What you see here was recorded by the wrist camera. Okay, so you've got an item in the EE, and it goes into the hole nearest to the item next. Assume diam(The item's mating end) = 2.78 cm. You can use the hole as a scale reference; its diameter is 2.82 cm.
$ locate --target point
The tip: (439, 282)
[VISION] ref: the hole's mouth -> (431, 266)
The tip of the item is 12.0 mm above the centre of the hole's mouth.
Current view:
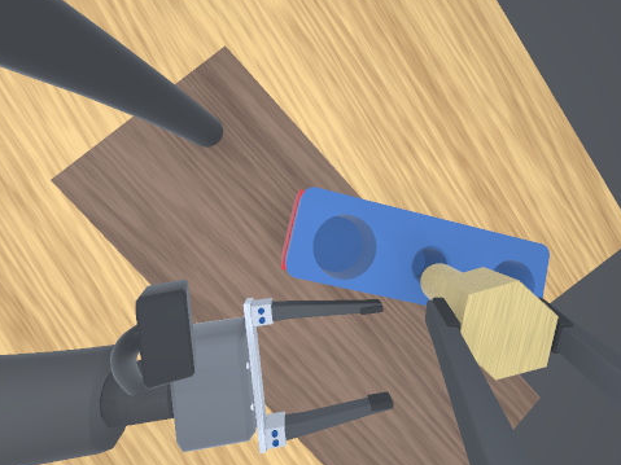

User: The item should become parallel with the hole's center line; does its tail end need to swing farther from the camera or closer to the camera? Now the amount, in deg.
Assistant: Farther, 10.0°

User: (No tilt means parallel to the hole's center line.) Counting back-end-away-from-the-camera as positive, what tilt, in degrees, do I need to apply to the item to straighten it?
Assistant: 10.0 degrees

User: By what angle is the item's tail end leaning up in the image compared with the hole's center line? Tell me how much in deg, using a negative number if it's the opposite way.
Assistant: -5.9

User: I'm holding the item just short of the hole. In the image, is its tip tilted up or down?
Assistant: Up

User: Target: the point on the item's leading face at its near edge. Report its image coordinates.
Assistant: (421, 276)

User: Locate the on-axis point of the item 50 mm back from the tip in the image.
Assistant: (468, 302)

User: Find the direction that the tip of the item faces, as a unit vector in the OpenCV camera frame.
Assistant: [0.06, 0.01, 1.00]

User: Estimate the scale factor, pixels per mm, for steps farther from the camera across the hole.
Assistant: 1.2

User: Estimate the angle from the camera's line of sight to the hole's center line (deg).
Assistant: 27.8°

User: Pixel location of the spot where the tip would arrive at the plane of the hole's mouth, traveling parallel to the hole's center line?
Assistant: (431, 279)
